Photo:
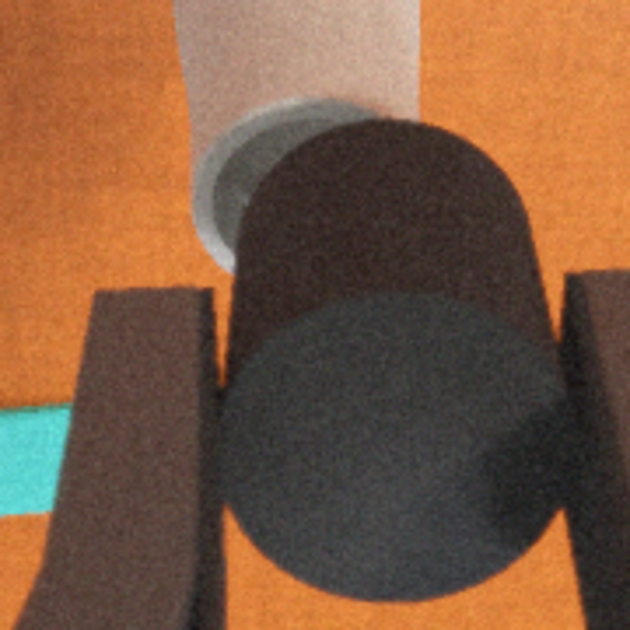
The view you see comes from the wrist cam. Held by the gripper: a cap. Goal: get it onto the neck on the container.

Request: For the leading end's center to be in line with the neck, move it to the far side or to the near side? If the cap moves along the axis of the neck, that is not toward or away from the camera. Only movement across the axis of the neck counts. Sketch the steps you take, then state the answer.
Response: Leading end at [384, 260], neck at [309, 204]
Gap along the axis ≈ 9.1 mm
Pushed straight on, it lands at [376, 190]
Its miss has a component of 7.6 px to the near side
Scale that way ≈ 10.7 px/mm
Offset = 7.6 / 10.7 = 0.7 mm
So: far side
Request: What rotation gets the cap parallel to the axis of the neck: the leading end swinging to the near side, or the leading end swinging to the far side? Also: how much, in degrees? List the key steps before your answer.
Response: If it were straight, the cap would be seen about 37° from end-on
It's seen about 24° from end-on
Its tail end leans 37 - 24 = 13° to the near side, so its leading end points to the far side
So: 13° to the near side
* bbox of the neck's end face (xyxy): [190, 99, 428, 300]
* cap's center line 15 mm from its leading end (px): [389, 353]
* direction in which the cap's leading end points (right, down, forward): [0.02, -0.56, 0.83]
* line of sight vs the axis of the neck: 35°
